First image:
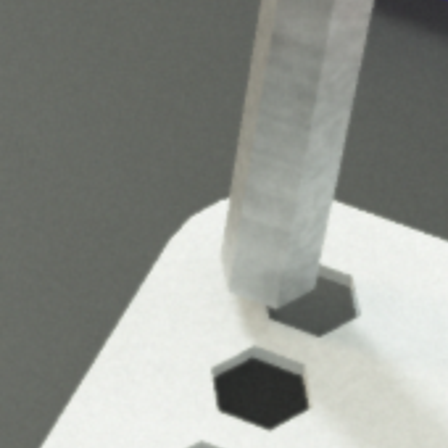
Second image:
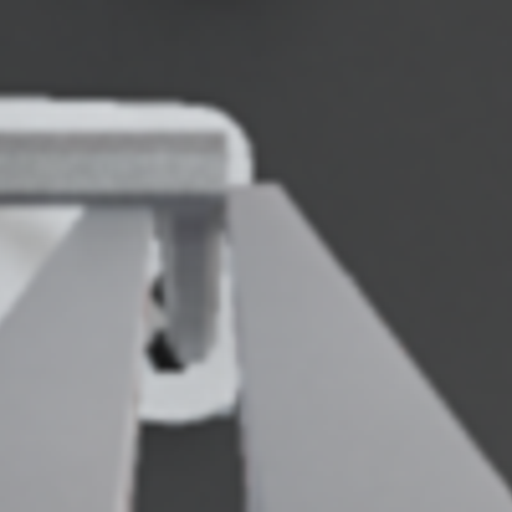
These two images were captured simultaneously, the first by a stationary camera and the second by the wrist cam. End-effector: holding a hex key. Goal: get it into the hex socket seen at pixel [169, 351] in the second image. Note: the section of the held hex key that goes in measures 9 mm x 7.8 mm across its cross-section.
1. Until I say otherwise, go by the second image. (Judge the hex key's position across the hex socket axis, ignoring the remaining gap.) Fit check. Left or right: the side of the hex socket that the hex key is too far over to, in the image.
Right

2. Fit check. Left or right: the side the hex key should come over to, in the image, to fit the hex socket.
Left

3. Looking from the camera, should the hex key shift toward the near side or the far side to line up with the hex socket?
Near side

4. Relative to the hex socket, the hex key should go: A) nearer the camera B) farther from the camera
A

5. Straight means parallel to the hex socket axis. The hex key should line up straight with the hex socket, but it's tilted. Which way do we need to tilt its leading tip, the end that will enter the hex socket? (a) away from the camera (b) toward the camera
b

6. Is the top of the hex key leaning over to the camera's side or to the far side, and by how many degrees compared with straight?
To the camera's side, 2 degrees.
